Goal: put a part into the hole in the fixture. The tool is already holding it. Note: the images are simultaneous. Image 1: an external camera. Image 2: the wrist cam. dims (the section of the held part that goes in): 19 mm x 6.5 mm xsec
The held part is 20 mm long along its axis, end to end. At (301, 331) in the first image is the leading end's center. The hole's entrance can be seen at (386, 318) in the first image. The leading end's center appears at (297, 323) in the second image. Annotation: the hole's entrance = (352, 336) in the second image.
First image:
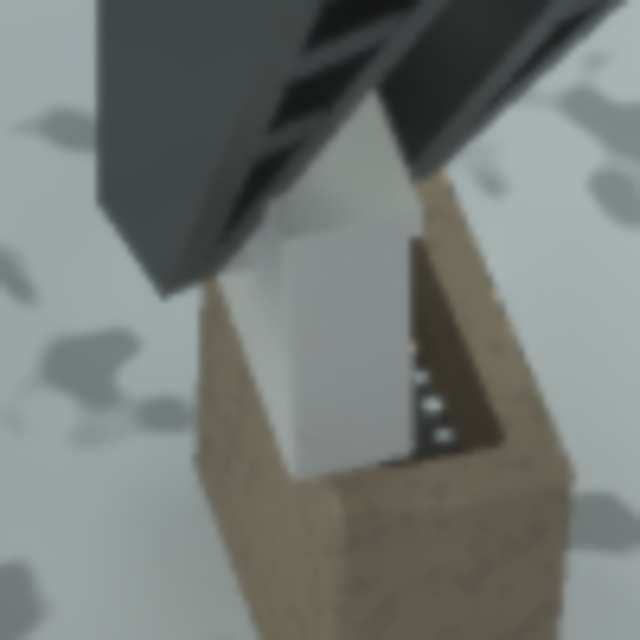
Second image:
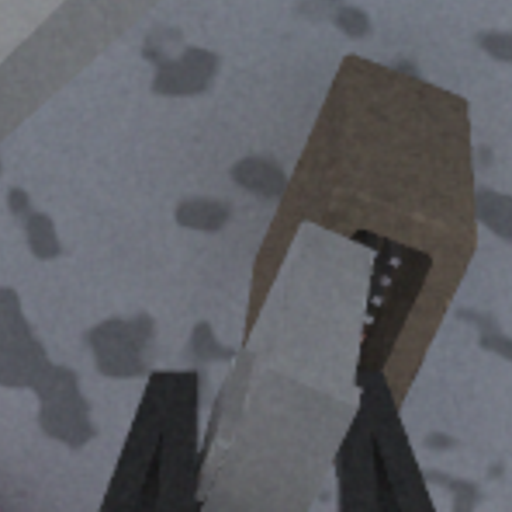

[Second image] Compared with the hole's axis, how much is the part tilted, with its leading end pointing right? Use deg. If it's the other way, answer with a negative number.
4
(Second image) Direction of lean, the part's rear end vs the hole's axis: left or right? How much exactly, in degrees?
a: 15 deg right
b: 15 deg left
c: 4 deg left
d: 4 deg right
c
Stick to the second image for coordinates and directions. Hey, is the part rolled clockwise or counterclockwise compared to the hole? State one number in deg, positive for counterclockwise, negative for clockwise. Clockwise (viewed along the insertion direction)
0
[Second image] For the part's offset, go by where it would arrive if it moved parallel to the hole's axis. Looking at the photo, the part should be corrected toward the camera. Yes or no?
No
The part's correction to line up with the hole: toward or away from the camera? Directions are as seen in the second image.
Away
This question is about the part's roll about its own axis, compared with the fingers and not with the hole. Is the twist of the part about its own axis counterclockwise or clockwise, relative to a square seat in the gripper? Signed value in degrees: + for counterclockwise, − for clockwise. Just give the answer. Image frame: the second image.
-21
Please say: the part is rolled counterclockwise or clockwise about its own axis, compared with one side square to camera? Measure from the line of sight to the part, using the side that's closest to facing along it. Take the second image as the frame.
Clockwise
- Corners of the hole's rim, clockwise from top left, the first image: (268, 196), (395, 173), (509, 445), (377, 471)
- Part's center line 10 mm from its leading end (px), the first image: (297, 202)
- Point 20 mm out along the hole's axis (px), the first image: (405, 44)
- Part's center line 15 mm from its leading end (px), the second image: (270, 451)
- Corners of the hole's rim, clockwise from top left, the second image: (356, 225), (436, 256), (348, 443), (271, 413)
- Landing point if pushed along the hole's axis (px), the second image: (298, 319)
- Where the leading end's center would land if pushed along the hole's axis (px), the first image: (301, 339)
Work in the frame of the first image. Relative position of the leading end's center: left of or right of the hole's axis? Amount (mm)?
Left, 4.3 mm
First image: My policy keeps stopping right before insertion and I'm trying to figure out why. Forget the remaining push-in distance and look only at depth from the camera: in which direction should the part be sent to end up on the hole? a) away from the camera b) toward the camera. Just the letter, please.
a
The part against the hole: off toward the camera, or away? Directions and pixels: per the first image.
toward the camera
